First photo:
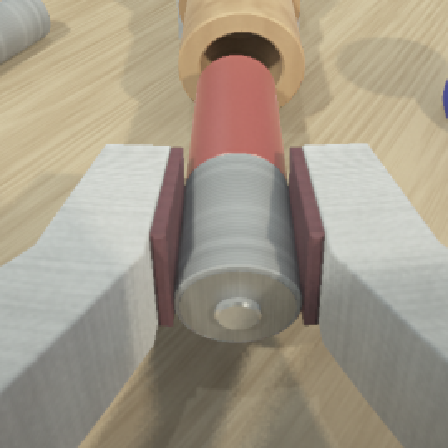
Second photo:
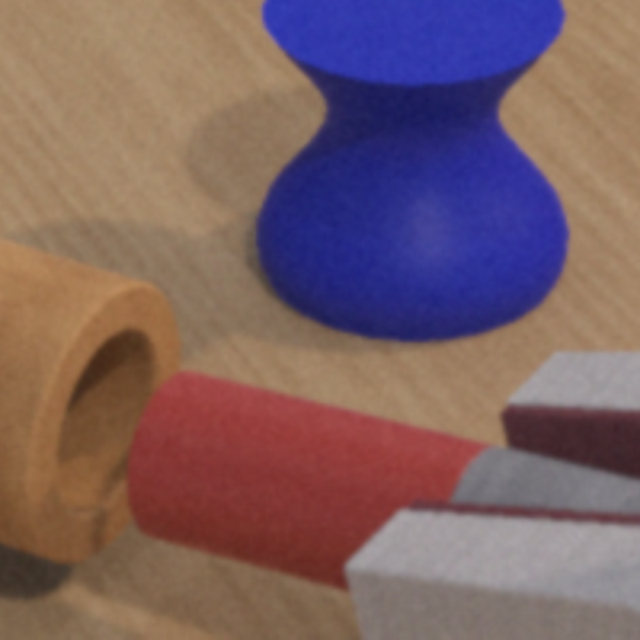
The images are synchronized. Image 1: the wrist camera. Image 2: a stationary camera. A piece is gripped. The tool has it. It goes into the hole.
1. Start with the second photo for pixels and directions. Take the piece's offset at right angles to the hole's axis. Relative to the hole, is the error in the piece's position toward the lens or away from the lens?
Toward the lens
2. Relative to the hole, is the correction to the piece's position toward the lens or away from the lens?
Away from the lens
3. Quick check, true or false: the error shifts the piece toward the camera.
True
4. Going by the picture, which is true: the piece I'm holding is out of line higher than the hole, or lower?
lower
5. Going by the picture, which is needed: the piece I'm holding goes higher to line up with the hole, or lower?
higher
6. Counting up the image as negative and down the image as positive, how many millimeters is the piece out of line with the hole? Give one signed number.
+0.8 mm
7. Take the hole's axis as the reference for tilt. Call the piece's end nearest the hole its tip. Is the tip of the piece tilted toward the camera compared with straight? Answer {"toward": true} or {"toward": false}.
{"toward": false}
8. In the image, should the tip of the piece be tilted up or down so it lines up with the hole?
up
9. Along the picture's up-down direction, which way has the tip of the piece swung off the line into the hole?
Downward
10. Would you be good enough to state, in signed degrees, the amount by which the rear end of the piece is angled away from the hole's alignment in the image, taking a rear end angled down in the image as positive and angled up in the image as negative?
-3°
